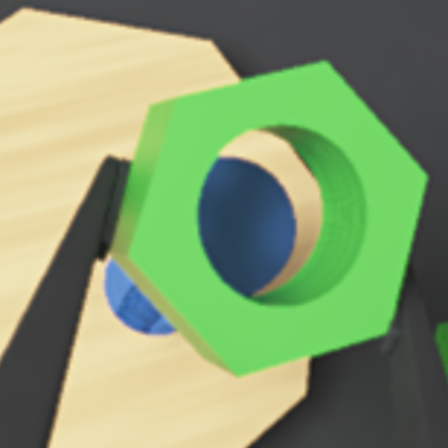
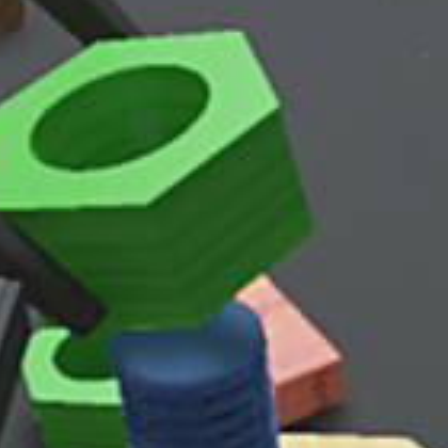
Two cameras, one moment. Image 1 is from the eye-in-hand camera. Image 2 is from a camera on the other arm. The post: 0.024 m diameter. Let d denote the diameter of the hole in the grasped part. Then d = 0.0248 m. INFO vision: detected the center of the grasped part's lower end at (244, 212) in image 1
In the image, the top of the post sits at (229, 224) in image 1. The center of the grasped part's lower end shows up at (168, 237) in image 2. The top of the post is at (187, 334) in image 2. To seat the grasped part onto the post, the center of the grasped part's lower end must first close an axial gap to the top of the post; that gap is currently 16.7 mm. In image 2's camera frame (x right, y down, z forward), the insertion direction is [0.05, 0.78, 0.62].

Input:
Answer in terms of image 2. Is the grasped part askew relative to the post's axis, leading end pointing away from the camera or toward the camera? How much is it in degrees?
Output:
2 degrees away
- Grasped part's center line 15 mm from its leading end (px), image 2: (133, 149)
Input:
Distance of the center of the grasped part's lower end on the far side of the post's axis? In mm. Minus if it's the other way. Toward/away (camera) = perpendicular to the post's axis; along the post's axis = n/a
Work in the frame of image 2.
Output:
+1.0
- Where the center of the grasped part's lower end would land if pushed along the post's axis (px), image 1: (224, 228)
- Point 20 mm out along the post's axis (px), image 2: (168, 220)
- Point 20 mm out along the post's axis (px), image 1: (255, 204)
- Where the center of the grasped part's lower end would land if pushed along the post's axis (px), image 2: (183, 330)
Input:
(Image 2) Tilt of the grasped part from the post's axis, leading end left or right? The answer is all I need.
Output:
Right
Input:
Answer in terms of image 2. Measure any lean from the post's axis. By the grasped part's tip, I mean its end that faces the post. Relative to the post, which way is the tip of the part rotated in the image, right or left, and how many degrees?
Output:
Right, 10 degrees
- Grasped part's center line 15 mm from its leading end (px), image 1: (272, 213)
